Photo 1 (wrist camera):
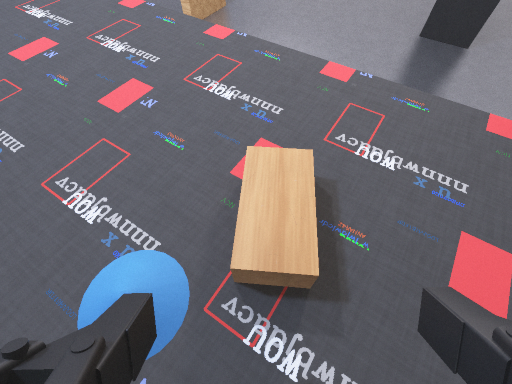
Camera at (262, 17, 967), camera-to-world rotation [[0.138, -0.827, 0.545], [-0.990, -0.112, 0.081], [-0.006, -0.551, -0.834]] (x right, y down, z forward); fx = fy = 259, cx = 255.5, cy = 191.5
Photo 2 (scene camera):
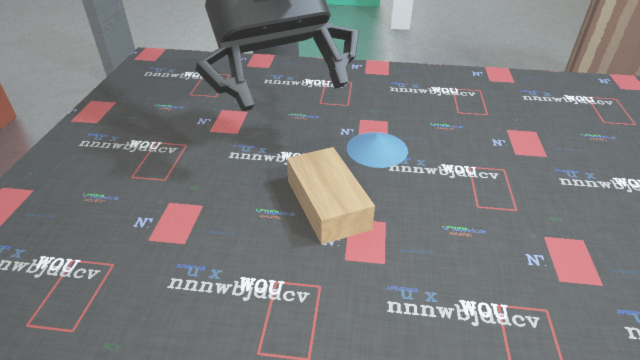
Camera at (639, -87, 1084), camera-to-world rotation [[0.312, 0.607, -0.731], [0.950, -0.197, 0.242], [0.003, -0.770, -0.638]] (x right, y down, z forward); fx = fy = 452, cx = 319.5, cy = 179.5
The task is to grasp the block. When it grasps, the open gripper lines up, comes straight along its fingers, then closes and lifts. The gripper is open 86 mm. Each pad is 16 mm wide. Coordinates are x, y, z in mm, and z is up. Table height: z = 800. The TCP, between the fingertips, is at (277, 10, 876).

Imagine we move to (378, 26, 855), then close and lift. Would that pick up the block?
No.
